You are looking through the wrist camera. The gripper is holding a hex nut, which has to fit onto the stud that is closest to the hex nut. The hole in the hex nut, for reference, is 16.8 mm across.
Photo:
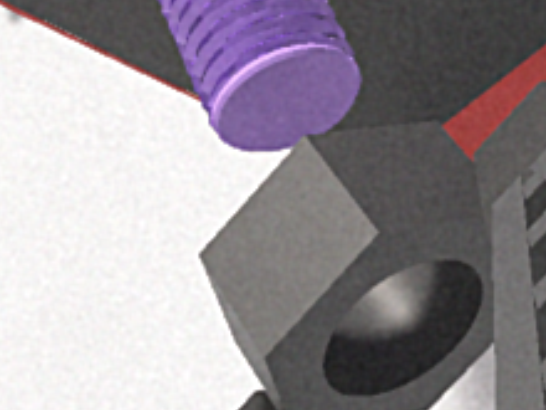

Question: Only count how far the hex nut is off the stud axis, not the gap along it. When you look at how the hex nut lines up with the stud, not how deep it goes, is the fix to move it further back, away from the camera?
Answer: No
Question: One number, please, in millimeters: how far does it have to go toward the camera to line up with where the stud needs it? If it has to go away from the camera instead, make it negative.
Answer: +4.9 mm
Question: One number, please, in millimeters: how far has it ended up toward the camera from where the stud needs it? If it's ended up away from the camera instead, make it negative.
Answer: -4.9 mm
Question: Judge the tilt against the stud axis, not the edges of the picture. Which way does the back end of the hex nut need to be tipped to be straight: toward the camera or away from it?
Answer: The back end needs to be tipped away from the camera.
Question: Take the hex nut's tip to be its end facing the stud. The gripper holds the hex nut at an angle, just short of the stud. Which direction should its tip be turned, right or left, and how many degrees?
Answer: Right, 10 degrees
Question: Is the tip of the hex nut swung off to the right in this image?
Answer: No.
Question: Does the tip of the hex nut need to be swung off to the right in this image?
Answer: Yes.
